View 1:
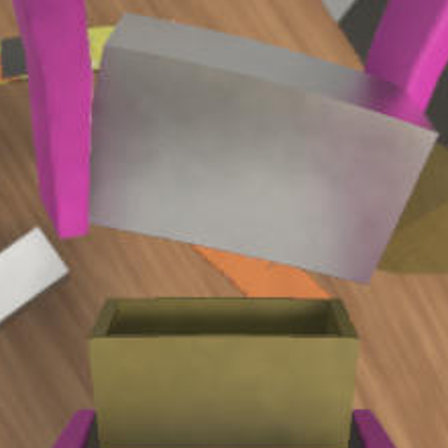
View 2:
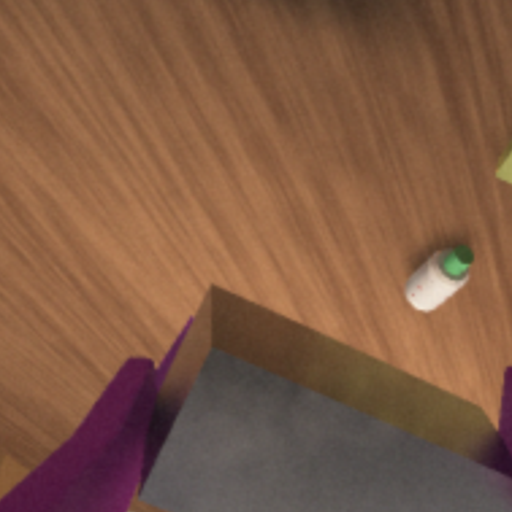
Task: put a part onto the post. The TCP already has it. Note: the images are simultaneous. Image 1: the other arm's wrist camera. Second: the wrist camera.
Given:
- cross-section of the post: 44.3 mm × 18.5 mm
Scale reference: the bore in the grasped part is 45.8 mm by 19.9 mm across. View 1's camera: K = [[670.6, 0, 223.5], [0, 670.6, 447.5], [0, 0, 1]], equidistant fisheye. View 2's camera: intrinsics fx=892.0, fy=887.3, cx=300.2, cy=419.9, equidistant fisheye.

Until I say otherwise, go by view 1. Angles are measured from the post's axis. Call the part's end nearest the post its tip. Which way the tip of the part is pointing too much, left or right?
It points too much to the left.
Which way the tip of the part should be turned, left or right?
It should be turned to the right.
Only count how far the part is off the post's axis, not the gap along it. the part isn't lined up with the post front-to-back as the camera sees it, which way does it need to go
forward, toward the camera
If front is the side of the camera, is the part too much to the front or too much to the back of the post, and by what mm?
Too much to the back, 6.6 mm.
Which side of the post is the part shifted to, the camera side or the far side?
The far side, 6.6 mm.
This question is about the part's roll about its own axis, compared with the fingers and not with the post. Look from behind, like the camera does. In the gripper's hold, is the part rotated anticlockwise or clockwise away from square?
It's rotated clockwise by 27 degrees.
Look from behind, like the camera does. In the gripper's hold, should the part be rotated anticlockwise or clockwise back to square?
It should be rotated anticlockwise by 27 degrees.
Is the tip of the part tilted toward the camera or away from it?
away
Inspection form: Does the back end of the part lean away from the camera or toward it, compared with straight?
The back end leans 15° toward the camera.
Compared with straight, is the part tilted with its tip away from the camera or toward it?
It's tilted with its tip away from the camera.
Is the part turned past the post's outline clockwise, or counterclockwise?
counterclockwise
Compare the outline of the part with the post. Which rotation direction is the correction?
Clockwise
